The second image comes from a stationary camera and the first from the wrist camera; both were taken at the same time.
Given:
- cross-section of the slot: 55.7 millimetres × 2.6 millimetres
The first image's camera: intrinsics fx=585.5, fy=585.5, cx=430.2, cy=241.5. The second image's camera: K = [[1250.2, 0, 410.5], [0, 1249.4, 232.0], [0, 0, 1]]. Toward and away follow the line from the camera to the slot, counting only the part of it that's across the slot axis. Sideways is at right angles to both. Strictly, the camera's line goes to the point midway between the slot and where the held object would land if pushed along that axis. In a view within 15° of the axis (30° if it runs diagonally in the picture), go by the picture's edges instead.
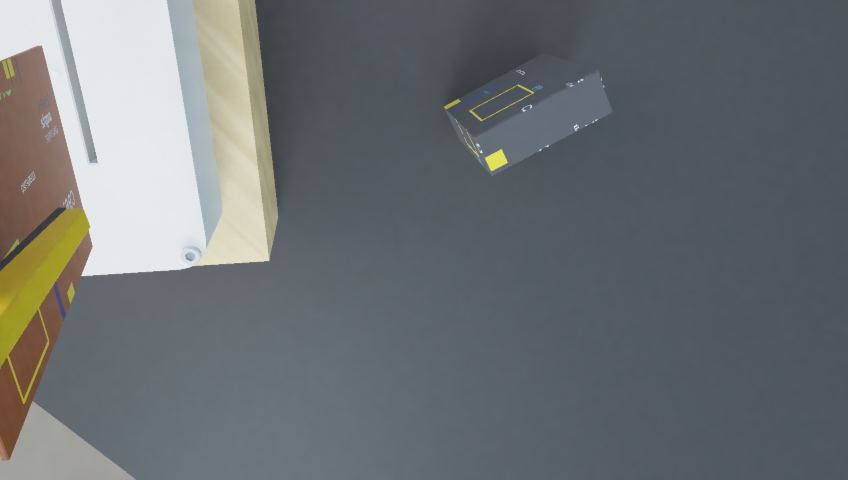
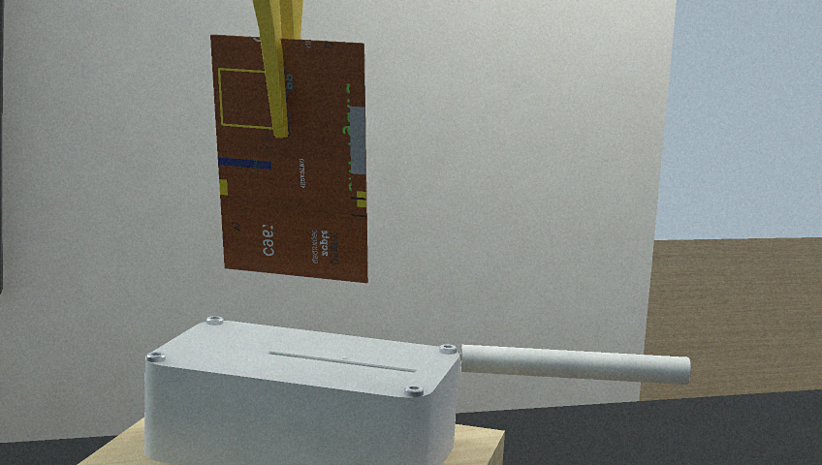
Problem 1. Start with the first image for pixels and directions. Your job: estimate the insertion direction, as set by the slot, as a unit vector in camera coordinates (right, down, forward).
[-0.16, -0.39, 0.90]

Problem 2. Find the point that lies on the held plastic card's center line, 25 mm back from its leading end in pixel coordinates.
[46, 180]

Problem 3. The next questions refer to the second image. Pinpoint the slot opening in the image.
[340, 361]

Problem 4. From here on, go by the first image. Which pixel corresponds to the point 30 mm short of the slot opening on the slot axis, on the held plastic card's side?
[26, 88]

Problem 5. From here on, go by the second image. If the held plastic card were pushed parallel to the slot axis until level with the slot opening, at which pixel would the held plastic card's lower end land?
[292, 361]

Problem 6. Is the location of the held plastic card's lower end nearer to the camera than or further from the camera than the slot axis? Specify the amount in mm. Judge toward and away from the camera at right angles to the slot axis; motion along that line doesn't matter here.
1.5 mm nearer

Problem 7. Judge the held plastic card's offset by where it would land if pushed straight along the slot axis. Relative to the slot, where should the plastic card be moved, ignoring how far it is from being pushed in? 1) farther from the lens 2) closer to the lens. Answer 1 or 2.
1

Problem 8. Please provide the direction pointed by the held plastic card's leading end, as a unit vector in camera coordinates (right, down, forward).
[0.00, 0.93, 0.37]

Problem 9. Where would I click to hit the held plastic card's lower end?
[295, 275]

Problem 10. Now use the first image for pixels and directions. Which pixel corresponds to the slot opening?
[72, 73]

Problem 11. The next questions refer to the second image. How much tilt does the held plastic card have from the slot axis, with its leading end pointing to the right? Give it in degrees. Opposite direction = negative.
4

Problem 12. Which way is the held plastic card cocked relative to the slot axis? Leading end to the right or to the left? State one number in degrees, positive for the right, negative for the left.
4

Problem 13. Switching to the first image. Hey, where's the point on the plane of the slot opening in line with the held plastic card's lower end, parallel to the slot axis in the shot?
[108, 126]

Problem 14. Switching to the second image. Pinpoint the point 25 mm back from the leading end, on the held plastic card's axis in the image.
[292, 210]

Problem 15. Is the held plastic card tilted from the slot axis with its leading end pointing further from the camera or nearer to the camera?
Further

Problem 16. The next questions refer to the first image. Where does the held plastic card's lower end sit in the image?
[67, 153]

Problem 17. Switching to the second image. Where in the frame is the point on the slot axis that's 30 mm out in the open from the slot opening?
[344, 281]
